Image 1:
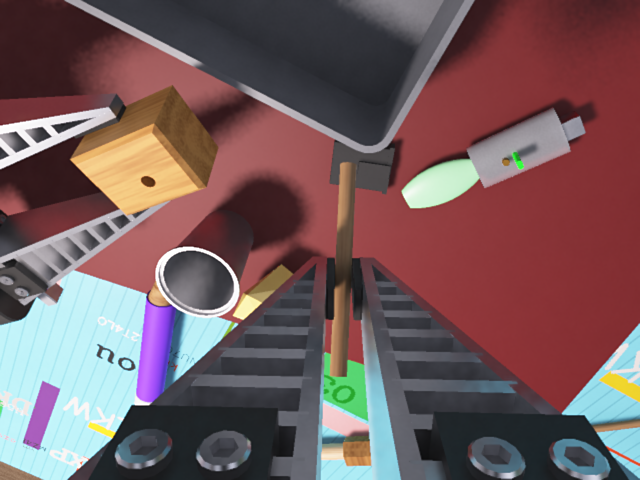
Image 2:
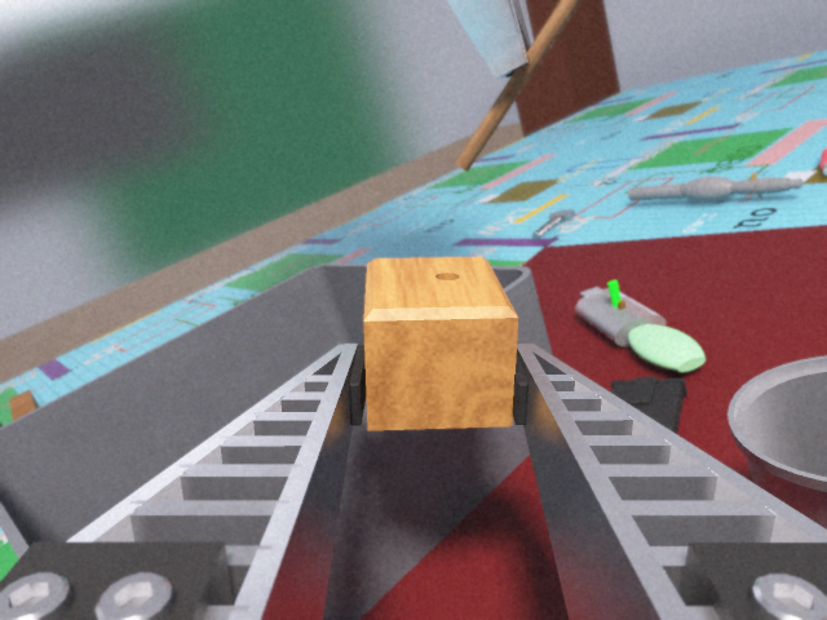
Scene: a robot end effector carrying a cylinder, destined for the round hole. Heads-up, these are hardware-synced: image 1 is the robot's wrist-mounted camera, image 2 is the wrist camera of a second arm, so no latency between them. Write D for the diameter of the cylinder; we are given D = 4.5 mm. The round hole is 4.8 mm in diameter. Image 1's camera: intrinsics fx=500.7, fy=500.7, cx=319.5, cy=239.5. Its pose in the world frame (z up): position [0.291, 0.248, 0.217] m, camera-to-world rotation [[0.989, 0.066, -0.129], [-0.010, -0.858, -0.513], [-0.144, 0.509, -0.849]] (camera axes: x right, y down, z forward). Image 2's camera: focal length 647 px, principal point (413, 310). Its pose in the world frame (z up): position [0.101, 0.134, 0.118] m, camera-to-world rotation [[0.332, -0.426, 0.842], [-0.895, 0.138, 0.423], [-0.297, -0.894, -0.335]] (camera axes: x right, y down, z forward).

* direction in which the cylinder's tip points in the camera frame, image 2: [-0.50, 0.70, 0.51]
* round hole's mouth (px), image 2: (447, 276)
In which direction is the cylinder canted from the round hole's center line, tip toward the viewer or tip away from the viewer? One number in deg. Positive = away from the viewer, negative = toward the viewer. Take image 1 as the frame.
-32
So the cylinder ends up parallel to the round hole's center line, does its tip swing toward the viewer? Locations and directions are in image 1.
no
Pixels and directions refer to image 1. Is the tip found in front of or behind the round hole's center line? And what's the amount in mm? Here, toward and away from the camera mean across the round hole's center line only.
in front, 36 mm
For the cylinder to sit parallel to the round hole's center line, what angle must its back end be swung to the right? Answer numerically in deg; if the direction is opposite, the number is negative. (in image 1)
-8
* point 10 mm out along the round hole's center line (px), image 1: (139, 202)
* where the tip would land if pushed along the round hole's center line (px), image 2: (461, 206)
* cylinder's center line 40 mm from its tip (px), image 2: (546, 38)
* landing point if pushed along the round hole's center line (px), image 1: (348, 139)
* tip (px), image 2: (462, 166)
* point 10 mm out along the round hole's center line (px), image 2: (448, 227)
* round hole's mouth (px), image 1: (148, 181)
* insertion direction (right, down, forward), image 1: [0.05, -0.73, 0.68]
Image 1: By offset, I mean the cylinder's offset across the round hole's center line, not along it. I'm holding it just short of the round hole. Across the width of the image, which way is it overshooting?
To the right.
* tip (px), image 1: (348, 164)
